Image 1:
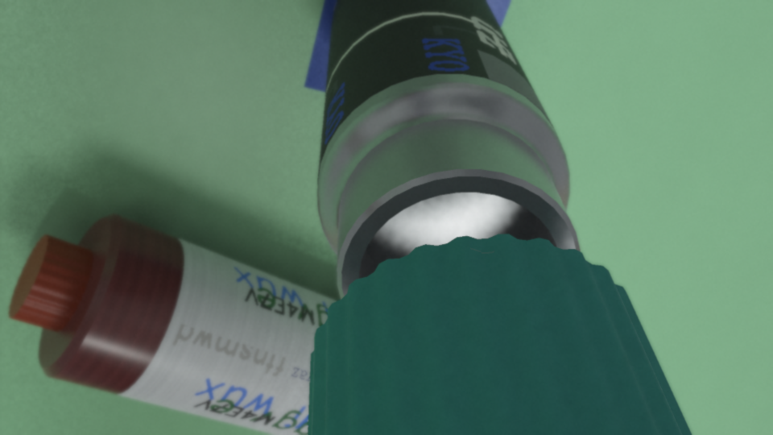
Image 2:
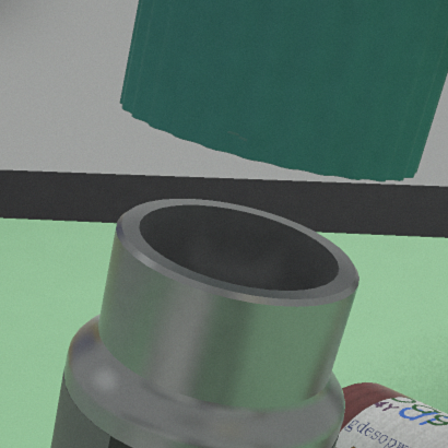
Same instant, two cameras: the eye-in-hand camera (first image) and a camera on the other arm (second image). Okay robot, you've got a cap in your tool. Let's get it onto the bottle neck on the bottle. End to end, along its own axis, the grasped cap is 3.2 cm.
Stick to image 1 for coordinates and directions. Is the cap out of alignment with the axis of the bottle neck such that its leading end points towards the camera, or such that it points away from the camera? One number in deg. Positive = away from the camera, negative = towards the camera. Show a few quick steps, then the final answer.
If it were straight, the cap would be seen about 45° from end-on
It's seen about 50° from end-on
Its rear end leans 50 - 45 = 5° away from the camera, so its leading end points towards the camera
Answer: -5
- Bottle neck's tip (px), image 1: [459, 278]
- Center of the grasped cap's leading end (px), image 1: [473, 359]
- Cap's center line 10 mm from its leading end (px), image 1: [486, 428]
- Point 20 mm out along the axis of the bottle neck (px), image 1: [480, 383]
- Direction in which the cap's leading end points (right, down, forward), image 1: [-0.06, -0.62, 0.78]
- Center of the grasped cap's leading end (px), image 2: [268, 134]
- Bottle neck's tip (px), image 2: [239, 244]
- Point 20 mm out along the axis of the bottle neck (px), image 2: [274, 102]
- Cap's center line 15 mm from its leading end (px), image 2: [297, 16]
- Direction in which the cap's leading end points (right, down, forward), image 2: [-0.21, 0.89, 0.41]
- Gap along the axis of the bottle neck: 15.7 mm
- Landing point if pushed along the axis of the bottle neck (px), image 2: [241, 244]
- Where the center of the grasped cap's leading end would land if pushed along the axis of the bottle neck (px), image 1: [457, 280]
